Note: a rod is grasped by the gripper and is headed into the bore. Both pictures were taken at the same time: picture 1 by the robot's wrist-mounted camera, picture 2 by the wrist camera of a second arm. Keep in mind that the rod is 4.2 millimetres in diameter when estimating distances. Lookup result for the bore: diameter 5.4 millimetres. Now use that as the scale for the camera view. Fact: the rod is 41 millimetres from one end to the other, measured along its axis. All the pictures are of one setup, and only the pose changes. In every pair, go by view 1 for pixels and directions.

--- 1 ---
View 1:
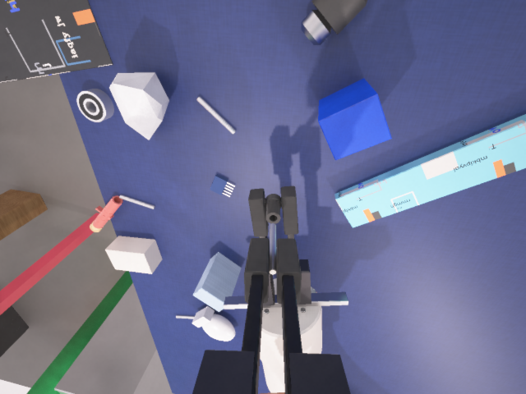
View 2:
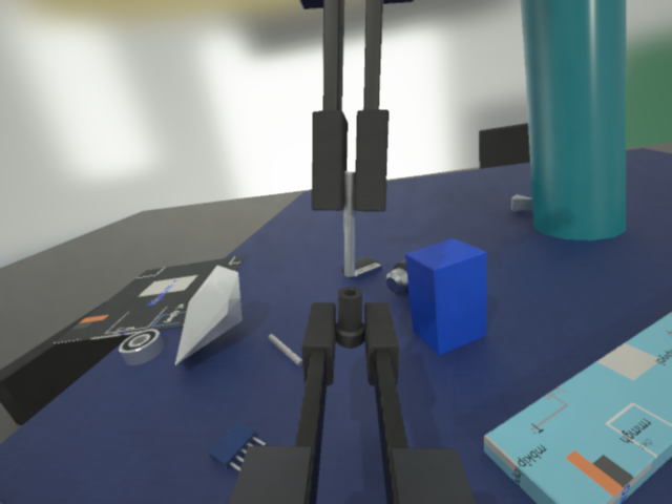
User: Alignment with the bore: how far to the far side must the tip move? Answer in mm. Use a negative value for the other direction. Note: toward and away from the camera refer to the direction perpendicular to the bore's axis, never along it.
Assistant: -0.1
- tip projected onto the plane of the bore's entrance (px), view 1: (273, 218)
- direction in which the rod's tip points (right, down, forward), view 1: [0.03, -0.53, 0.85]

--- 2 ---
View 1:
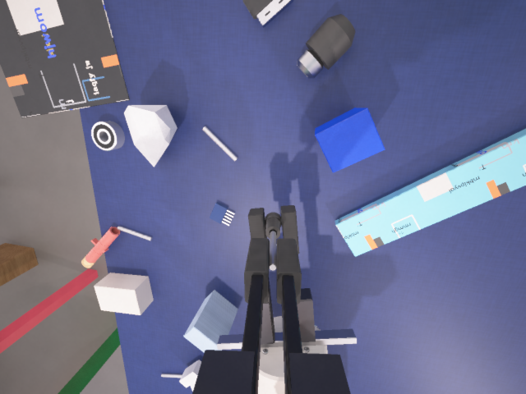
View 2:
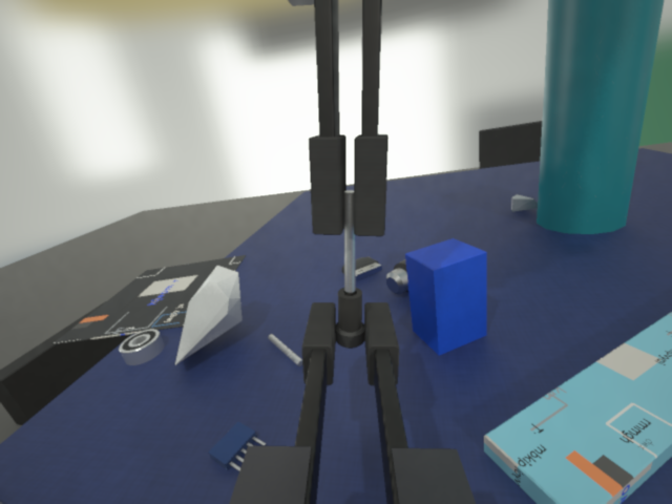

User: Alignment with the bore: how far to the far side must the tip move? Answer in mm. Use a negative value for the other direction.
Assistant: 0.0
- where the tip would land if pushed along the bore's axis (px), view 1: (273, 233)
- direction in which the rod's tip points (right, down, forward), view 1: [0.04, -0.31, 0.95]

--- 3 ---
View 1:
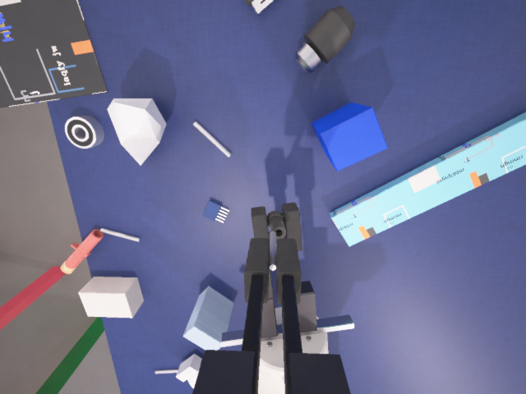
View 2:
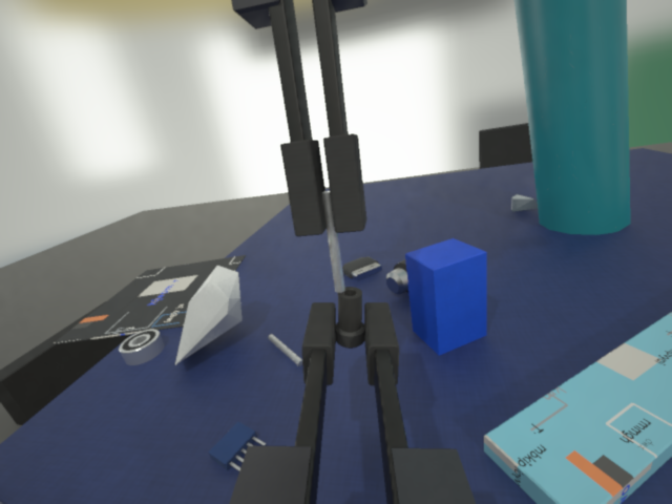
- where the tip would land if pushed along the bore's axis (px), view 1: (273, 233)
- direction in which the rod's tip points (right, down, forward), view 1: [0.04, -0.31, 0.95]

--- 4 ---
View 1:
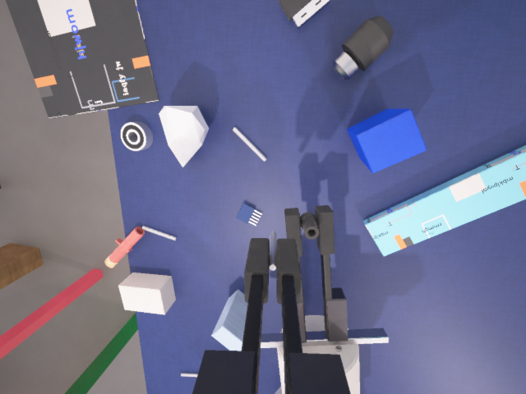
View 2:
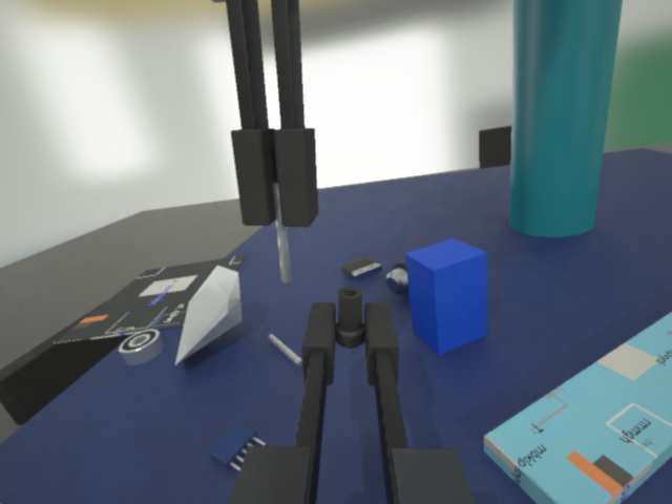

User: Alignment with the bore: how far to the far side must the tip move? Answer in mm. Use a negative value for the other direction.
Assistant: 5.2
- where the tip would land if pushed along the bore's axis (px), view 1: (273, 231)
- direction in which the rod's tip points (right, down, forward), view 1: [0.05, -0.31, 0.95]

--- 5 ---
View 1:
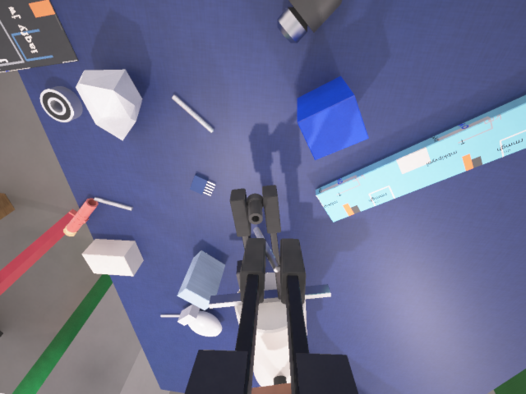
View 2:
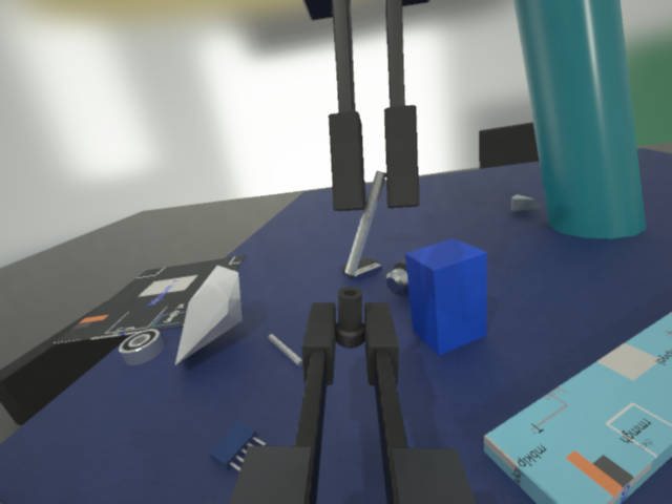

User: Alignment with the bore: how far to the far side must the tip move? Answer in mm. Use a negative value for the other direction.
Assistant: -1.6
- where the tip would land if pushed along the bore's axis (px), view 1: (255, 220)
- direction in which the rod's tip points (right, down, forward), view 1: [-0.31, -0.43, 0.85]
